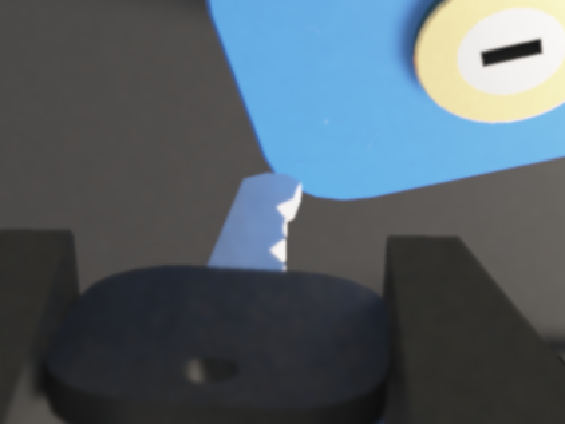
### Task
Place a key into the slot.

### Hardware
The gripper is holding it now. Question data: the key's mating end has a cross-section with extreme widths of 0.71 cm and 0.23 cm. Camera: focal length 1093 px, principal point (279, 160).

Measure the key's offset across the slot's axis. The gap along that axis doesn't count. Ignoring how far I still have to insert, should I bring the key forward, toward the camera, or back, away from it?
I should bring it forward.

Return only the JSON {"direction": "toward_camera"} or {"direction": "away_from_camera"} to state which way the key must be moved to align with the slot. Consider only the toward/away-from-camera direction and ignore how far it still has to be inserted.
{"direction": "toward_camera"}

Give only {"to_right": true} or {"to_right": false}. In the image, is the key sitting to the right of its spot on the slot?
{"to_right": false}

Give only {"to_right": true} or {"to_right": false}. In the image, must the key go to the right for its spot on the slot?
{"to_right": true}

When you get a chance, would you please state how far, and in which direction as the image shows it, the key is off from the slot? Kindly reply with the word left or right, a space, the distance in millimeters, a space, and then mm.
left 30 mm

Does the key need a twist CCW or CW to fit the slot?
It needs a 15° twist CCW.

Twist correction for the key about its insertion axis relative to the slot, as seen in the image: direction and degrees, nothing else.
counterclockwise 15°

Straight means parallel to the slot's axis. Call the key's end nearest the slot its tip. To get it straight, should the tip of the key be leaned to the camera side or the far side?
Lean it 29° to the camera side.

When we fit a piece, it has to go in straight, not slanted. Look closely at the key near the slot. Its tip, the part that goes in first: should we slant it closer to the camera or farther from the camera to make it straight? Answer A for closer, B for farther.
A

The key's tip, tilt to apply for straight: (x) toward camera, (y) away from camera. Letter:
x
